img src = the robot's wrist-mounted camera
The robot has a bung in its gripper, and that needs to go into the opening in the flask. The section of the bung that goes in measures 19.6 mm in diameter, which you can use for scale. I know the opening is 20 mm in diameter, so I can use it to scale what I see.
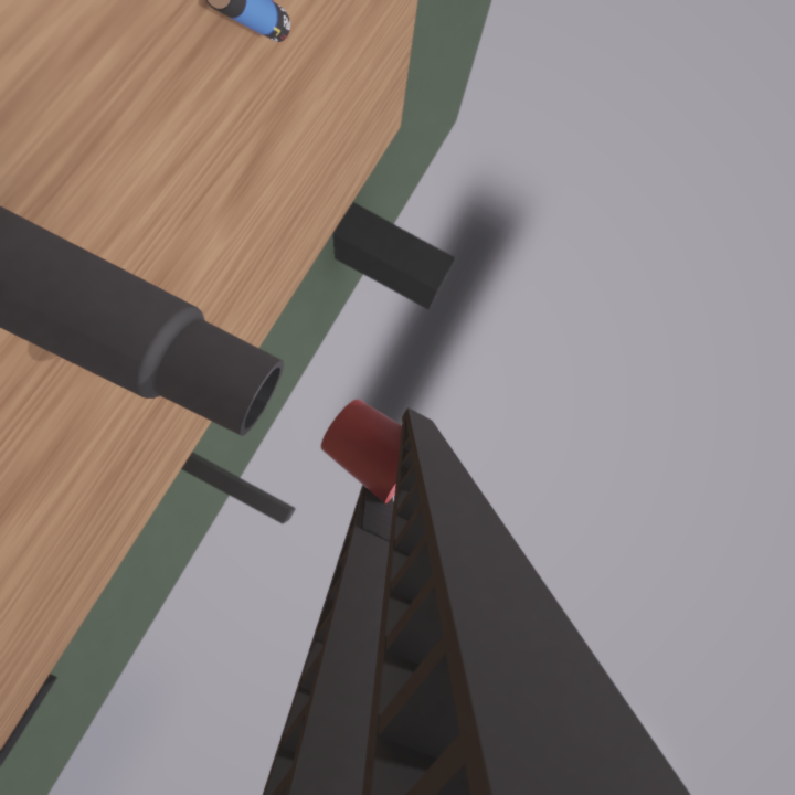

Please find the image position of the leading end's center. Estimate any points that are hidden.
[341, 424]

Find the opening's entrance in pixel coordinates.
[263, 397]

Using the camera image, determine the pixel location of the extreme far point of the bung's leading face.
[347, 429]

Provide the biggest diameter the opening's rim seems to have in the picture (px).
70 px

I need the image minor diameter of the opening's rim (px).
13 px

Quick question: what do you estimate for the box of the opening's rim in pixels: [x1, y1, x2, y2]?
[244, 367, 280, 428]

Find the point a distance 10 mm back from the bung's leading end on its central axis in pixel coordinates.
[368, 444]

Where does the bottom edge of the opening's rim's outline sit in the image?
[246, 428]

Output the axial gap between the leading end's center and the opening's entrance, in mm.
23 mm

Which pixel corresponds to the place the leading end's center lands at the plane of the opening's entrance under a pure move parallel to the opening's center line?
[267, 387]

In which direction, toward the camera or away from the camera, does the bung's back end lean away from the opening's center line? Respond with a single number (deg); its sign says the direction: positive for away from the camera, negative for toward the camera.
-16

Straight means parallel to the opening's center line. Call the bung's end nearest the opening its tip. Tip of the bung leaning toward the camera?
No

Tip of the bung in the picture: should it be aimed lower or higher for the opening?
lower

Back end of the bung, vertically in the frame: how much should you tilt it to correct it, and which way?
9°, up
